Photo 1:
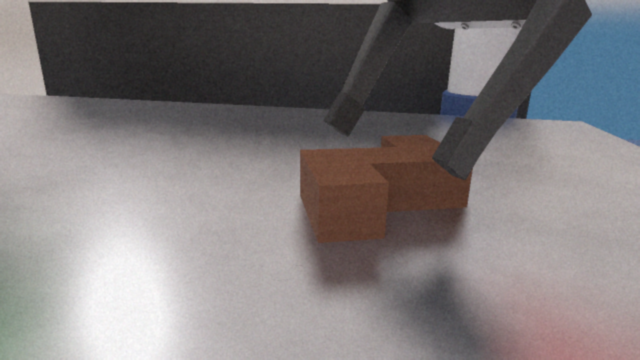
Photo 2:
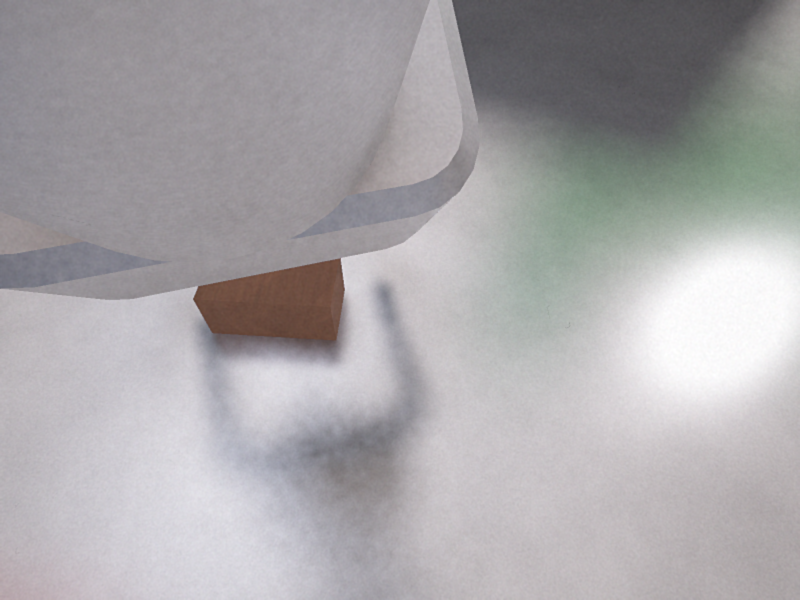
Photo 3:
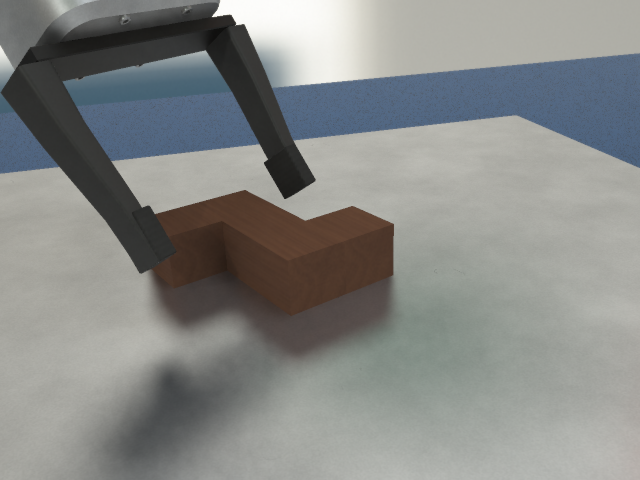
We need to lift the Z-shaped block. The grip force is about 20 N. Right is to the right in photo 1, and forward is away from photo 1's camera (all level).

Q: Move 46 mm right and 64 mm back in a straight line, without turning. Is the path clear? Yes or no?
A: No
